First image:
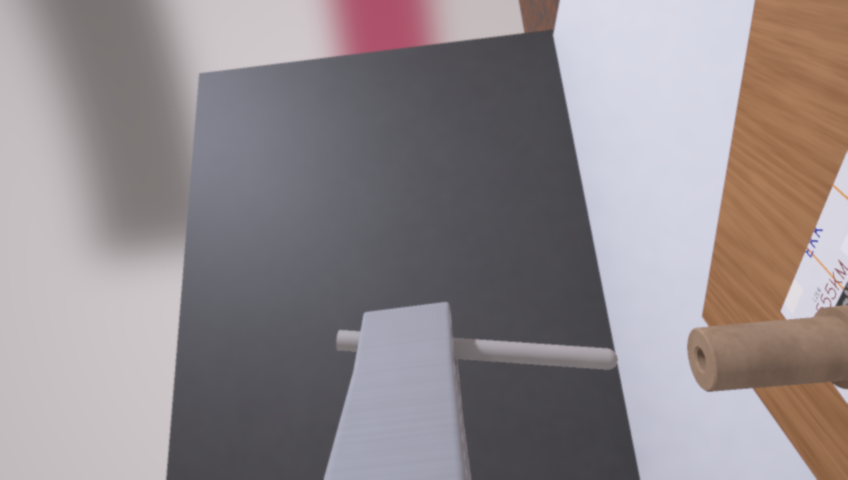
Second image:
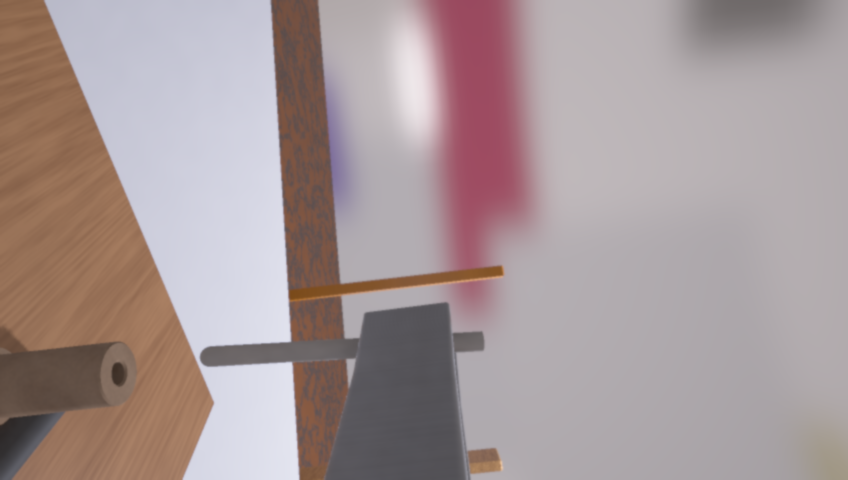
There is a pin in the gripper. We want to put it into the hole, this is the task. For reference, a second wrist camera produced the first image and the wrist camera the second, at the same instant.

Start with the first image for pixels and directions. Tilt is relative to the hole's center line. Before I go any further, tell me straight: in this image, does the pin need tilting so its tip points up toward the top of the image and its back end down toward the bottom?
Yes
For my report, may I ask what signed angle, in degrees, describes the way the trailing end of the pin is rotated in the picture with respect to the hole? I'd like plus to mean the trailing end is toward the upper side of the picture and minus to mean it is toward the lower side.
+9°
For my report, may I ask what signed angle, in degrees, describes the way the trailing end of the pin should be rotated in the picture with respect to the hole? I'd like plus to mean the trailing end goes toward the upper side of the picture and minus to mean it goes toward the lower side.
-9°
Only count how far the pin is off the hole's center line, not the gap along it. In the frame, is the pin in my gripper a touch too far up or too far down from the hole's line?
up
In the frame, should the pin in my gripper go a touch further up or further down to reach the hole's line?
down
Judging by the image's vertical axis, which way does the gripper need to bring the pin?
Down
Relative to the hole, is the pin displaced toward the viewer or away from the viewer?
Away from the viewer
